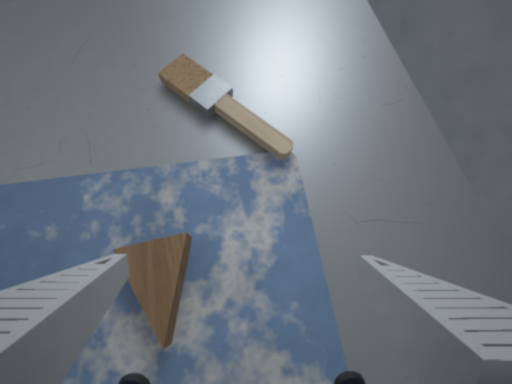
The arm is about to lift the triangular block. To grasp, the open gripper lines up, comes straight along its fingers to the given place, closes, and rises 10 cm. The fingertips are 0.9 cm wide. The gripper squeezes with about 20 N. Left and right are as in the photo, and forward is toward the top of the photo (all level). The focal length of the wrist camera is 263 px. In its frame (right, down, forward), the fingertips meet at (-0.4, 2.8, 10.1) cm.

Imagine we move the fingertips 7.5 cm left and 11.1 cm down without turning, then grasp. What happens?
It's held firmly, and lifts cleanly.

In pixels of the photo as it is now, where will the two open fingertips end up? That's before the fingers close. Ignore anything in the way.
(88, 279) and (204, 279)

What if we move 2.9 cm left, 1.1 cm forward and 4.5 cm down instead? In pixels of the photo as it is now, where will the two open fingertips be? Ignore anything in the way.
(112, 252) and (272, 253)

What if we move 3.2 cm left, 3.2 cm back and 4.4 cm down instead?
(86, 341) and (267, 340)

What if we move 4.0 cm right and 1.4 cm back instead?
(232, 305) and (468, 305)

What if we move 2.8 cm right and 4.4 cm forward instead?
(210, 161) and (406, 165)

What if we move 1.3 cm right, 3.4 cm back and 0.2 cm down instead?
(153, 370) and (408, 368)

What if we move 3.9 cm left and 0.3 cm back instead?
(18, 272) and (257, 273)

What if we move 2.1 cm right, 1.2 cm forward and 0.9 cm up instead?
(182, 227) and (419, 230)
